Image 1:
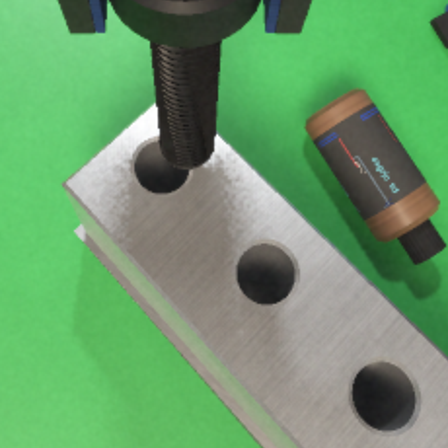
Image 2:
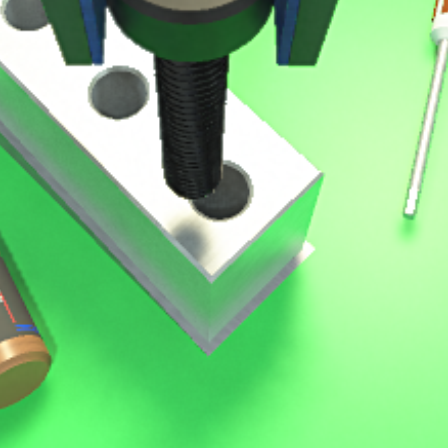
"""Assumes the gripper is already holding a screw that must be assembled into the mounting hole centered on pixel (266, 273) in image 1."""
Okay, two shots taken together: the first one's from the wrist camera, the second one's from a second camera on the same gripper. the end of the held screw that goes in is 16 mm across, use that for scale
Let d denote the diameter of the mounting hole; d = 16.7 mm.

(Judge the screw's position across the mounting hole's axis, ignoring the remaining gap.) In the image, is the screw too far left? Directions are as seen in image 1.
Yes

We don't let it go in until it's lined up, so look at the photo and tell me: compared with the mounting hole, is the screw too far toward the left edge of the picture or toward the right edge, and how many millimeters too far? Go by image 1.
Toward the left edge, 22 mm

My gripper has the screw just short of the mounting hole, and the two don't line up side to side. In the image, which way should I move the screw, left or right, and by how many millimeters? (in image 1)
Right, 22 mm

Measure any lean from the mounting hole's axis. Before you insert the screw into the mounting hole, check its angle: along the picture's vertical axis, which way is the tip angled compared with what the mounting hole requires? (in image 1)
Down

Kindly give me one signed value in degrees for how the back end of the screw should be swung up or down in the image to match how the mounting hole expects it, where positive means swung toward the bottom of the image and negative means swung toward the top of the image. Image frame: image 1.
+2°

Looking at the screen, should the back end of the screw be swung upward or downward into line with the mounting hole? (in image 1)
downward

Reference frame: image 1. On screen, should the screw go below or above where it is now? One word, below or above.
below

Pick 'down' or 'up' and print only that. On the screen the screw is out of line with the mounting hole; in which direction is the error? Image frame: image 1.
up
